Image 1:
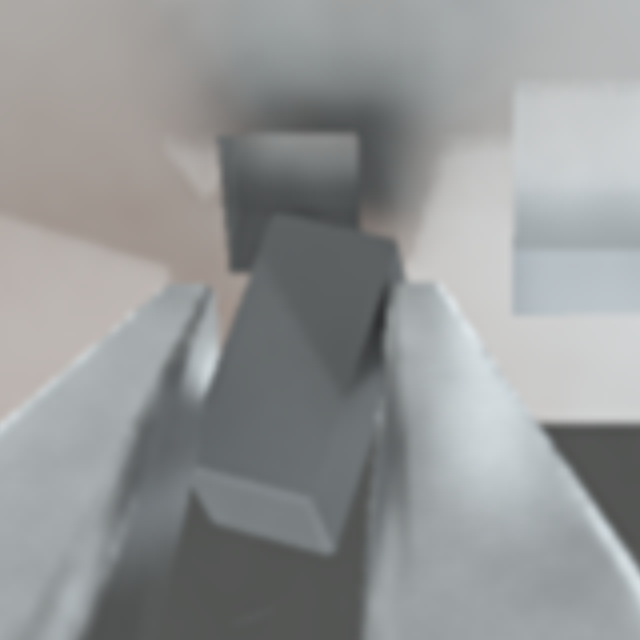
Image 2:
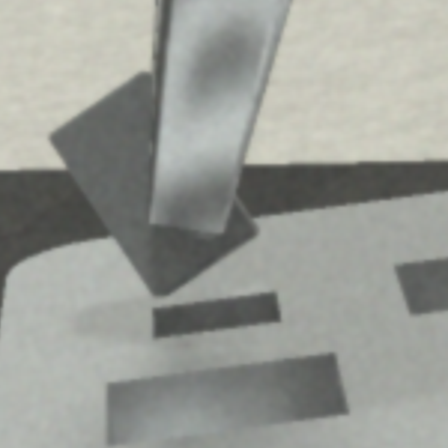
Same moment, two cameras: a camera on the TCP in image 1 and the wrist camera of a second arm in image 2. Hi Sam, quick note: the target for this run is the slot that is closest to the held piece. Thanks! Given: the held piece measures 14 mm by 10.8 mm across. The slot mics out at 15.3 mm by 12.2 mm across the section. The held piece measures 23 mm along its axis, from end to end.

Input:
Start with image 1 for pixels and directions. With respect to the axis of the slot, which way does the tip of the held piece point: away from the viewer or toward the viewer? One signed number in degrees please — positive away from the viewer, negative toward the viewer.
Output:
-29
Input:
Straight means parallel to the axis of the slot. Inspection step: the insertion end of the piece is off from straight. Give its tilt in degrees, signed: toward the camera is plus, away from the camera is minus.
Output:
29°
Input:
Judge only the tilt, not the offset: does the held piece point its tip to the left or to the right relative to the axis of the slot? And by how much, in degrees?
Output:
Right, 14 degrees
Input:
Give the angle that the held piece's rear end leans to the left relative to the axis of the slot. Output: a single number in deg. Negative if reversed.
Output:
+14
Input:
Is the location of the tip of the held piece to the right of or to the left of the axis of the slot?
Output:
Right
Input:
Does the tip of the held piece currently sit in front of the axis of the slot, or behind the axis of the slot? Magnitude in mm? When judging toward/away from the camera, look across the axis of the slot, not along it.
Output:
In front, 0.8 mm
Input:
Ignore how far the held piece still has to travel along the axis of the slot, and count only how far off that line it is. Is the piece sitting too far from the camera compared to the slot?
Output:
No
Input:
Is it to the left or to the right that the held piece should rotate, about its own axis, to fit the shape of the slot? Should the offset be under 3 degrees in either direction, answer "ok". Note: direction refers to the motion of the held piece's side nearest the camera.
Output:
ok
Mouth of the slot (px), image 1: (291, 205)
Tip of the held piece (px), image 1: (348, 258)
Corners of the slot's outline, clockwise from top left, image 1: (216, 135), (356, 133), (362, 271), (229, 273)
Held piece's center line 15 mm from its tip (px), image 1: (289, 421)
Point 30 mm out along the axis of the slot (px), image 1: (263, 448)
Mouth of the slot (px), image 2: (215, 314)
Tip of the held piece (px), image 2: (209, 265)
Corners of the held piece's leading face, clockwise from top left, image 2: (159, 297), (252, 234), (258, 235), (168, 296)
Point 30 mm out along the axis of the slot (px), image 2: (181, 72)
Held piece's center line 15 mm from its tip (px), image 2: (138, 159)
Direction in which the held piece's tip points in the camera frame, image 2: [0.56, 0.83, -0.06]
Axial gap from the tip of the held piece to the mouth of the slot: 7.8 mm
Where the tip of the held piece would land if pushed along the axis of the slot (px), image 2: (218, 328)
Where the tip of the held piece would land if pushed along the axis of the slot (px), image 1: (351, 203)
